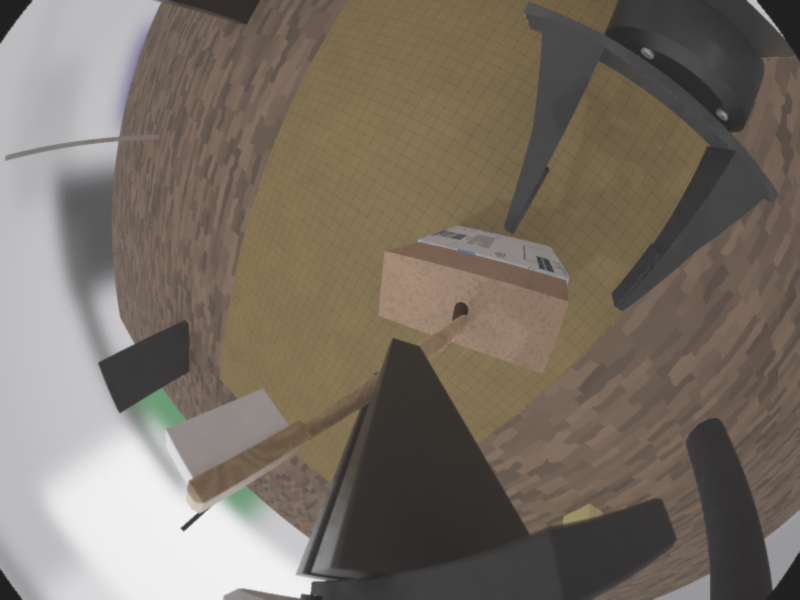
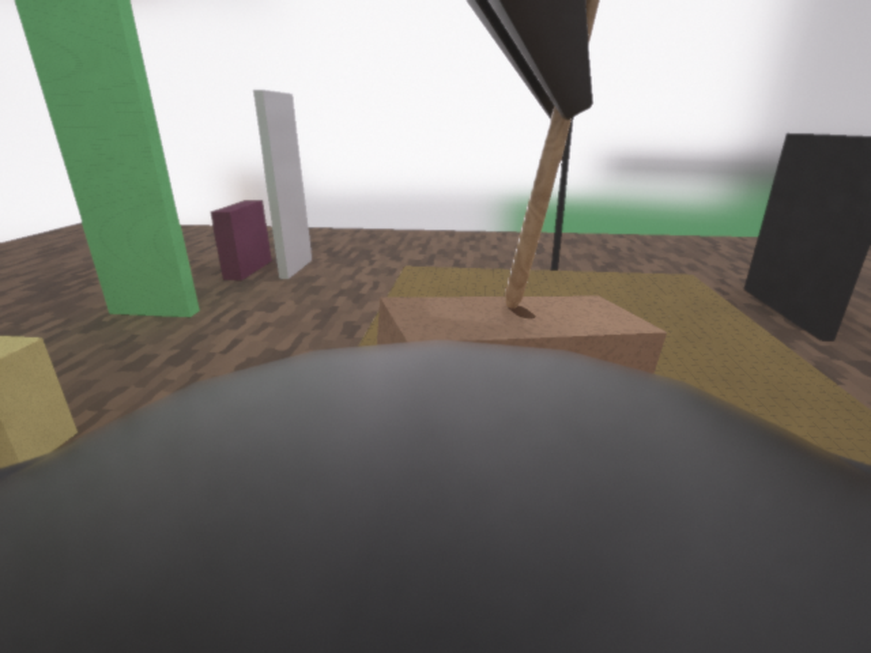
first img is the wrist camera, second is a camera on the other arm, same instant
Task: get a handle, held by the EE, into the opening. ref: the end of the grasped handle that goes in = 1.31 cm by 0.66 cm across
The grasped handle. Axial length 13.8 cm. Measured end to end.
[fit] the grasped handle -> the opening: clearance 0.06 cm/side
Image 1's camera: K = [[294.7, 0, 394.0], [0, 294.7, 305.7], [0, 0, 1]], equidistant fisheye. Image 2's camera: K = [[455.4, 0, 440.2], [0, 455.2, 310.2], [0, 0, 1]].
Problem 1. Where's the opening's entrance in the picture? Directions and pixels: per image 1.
[460, 314]
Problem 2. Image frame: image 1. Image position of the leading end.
[462, 323]
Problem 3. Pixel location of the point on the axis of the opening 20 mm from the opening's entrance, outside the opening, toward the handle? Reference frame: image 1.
[446, 328]
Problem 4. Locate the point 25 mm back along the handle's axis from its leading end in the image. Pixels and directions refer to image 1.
[446, 335]
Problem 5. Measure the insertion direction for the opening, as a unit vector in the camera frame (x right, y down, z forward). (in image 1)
[0.51, -0.30, 0.81]
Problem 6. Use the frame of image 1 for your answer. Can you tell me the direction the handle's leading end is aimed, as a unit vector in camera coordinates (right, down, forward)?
[0.49, -0.15, 0.86]
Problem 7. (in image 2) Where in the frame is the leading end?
[511, 303]
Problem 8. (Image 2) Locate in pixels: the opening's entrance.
[521, 311]
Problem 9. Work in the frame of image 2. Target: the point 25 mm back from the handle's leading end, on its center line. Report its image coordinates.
[527, 242]
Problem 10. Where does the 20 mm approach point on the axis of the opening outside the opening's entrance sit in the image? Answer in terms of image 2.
[530, 260]
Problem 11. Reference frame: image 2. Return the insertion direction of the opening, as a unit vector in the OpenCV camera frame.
[-0.11, 0.93, 0.35]
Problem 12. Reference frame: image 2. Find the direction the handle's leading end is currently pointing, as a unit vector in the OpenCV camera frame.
[-0.16, 0.86, 0.48]
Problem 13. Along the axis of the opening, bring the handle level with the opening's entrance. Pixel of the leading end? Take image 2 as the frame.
[510, 308]
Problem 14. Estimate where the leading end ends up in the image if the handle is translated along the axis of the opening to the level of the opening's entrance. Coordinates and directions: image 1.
[463, 322]
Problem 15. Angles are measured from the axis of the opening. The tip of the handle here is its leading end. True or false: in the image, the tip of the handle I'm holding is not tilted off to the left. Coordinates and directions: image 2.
False
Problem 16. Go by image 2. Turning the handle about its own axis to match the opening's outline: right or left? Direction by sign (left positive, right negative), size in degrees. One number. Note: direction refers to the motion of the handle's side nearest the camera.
-29
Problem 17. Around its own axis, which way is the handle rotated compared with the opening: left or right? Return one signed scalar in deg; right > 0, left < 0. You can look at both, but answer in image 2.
-29
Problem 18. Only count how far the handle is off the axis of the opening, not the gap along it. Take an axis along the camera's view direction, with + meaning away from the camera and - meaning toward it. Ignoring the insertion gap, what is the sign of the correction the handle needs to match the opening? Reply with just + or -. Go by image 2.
-
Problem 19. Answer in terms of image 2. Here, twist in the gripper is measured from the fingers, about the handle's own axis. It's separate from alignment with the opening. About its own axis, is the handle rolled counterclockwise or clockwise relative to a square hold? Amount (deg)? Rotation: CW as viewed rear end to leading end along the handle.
11 degrees clockwise
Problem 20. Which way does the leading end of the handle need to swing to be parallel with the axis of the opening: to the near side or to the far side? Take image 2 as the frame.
Near side
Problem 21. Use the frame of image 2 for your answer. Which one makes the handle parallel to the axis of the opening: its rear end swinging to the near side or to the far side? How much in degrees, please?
8 degrees to the far side
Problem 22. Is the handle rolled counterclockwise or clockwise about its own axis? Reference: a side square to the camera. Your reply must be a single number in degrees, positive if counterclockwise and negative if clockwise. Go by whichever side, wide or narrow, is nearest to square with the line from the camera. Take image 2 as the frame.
+3
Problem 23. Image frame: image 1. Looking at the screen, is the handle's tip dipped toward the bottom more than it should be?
Yes
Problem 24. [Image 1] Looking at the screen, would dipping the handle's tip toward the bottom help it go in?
No
